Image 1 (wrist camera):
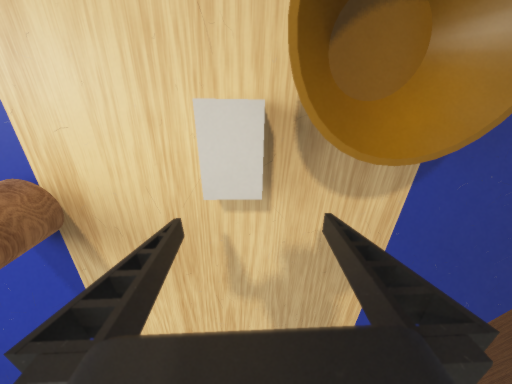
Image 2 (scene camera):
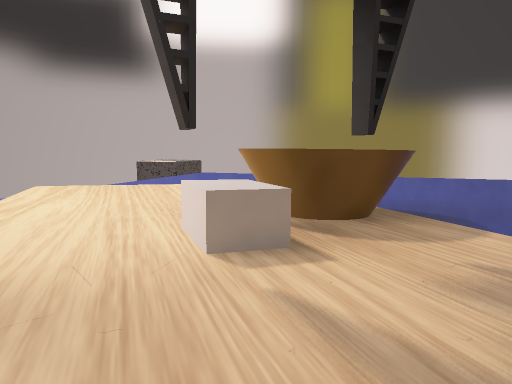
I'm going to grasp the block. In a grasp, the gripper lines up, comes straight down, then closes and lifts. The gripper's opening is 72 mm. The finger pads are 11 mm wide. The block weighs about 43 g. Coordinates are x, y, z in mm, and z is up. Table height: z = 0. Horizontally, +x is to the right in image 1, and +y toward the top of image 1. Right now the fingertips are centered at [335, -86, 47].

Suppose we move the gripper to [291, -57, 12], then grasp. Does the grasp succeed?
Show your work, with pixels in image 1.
Open fingertips: [120, 153] and [239, 150]
Their height above the table: 12 mm
Way in: a finger hits the block at [239, 165].
Answer: No

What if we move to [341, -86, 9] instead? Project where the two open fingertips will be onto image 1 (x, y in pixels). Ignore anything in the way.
[209, 194] and [313, 191]

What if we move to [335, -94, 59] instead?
[177, 256] and [329, 250]

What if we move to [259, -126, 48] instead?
[60, 287] and [185, 283]
